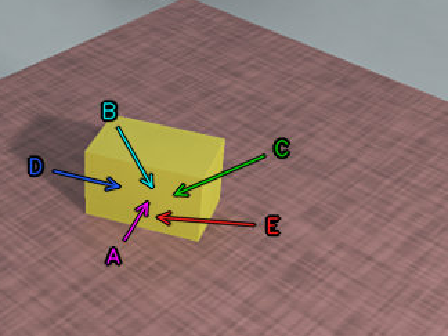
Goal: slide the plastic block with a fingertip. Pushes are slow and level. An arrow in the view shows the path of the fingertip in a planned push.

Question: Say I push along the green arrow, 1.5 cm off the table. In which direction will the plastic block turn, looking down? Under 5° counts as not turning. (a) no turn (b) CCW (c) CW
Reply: c
